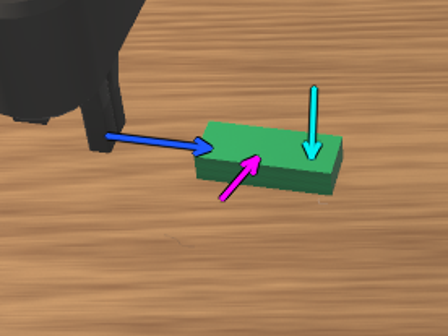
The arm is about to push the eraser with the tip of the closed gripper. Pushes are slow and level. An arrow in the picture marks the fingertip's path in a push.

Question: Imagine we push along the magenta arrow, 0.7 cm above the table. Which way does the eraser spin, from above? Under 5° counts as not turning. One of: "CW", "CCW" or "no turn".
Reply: CW
